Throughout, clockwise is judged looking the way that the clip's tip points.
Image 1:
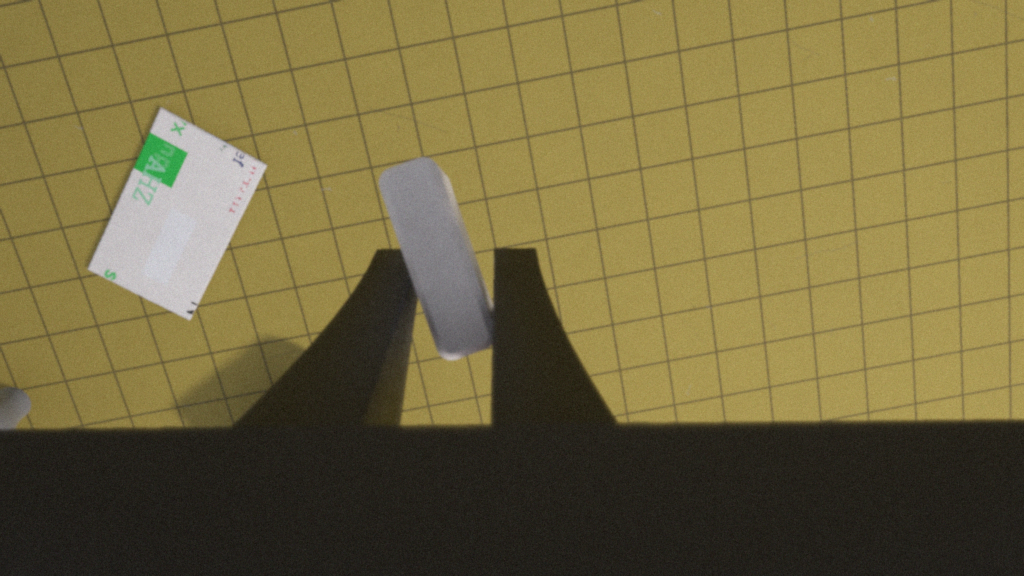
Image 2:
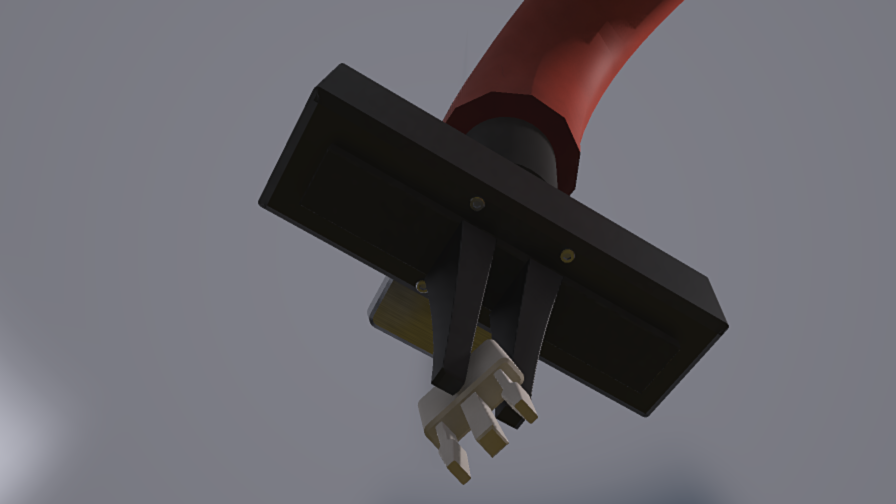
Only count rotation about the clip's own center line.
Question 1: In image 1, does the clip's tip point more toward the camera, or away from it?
away
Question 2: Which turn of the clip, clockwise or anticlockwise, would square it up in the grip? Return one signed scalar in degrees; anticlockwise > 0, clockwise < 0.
-19
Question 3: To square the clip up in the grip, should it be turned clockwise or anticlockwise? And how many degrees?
clockwise, 19°
